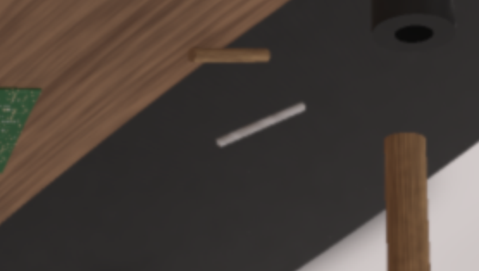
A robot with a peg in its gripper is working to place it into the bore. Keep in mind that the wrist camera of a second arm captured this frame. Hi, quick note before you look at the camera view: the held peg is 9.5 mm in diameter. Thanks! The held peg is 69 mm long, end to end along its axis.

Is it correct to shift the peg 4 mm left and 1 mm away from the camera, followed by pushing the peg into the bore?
No. That move goes the wrong way. Move the peg 4 mm right and 1 mm away from the camera. Then slide it straight in.
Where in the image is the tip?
(404, 139)
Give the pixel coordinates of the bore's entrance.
(414, 34)
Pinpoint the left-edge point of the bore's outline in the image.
(394, 35)
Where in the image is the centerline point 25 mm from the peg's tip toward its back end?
(408, 245)
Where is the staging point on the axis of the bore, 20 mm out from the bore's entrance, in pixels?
(418, 109)
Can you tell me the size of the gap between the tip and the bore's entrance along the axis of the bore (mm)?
28 mm
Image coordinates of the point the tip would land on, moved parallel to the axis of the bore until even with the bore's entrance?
(399, 33)
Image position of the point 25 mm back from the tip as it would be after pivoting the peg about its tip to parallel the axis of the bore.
(410, 245)
